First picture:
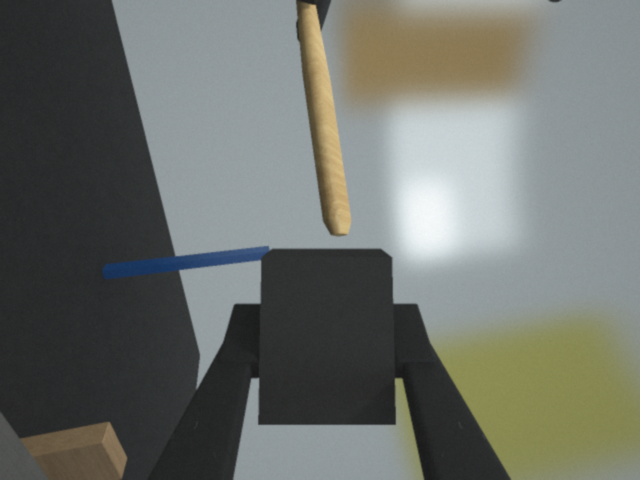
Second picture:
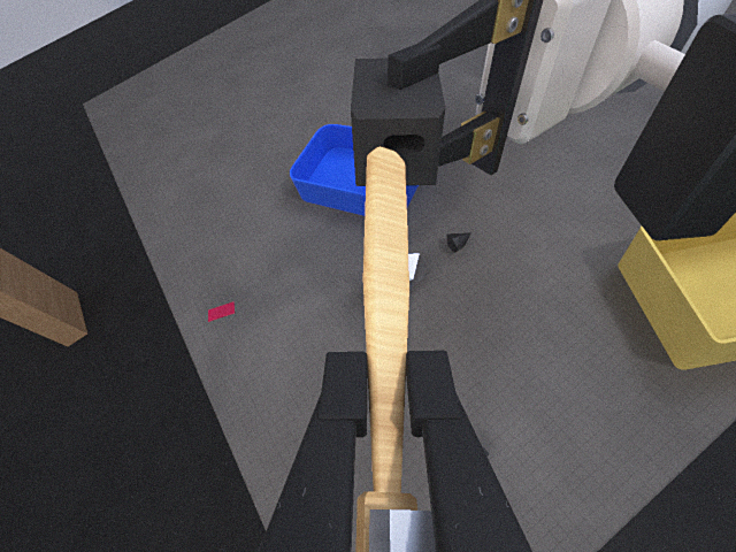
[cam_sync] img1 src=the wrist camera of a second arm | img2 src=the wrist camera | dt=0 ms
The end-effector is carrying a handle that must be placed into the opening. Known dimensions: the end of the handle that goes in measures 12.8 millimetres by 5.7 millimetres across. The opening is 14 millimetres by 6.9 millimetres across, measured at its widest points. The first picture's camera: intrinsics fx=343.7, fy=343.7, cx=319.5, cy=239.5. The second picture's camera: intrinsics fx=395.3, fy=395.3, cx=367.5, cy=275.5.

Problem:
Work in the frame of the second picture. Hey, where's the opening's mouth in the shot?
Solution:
(404, 144)
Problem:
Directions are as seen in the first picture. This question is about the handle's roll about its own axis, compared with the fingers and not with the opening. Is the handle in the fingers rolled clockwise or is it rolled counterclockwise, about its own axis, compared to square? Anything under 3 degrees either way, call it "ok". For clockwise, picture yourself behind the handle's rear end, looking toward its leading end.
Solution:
clockwise
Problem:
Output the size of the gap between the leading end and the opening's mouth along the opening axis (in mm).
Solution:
5 mm
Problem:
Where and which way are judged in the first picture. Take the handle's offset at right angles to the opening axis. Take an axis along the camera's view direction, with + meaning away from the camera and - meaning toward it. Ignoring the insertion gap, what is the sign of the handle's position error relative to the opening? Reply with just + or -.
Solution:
+
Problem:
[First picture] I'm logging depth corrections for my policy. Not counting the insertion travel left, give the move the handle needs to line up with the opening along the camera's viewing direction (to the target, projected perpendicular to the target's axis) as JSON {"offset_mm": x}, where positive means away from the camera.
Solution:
{"offset_mm": -6}
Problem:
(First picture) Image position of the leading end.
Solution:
(339, 234)
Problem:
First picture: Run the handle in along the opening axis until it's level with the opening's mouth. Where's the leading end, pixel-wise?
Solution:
(339, 253)
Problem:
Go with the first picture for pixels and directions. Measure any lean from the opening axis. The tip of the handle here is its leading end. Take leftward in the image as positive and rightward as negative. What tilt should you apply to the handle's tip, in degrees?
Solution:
8°
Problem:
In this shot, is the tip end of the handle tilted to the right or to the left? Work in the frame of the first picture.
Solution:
It's tilted to the right.
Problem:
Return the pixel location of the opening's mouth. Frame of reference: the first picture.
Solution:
(339, 251)
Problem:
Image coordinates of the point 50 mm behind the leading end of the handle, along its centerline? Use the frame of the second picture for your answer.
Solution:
(386, 288)
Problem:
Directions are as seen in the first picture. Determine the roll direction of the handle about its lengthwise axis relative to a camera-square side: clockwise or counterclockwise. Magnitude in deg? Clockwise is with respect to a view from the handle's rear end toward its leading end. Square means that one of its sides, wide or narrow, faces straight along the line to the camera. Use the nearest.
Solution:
clockwise, 20 degrees
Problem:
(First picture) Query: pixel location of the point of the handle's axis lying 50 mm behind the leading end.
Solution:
(316, 72)
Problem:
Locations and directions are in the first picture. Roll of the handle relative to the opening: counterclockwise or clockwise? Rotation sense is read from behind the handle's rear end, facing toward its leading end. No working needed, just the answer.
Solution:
clockwise
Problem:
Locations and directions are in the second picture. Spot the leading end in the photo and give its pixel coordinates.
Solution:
(386, 153)
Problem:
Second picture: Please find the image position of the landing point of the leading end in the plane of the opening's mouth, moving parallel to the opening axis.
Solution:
(385, 143)
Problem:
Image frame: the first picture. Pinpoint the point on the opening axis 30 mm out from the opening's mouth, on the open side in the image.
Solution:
(339, 143)
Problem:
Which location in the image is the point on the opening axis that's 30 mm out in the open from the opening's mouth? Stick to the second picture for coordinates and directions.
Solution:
(407, 204)
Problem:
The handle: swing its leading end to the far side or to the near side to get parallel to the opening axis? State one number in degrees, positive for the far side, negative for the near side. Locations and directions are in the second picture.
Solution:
8
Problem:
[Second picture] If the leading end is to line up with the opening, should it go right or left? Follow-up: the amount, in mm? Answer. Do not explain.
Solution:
right, 6 mm
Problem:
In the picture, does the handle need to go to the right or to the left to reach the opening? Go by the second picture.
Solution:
It needs to go to the right.
